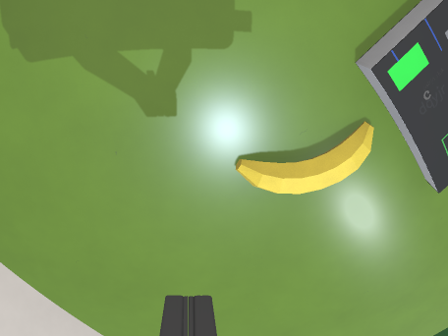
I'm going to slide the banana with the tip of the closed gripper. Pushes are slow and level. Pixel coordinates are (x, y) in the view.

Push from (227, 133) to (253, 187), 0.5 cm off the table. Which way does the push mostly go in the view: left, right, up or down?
down

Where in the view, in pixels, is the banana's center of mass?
(313, 167)

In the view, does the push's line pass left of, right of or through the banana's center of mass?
Left of it

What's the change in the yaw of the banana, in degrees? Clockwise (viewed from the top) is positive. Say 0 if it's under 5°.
-29
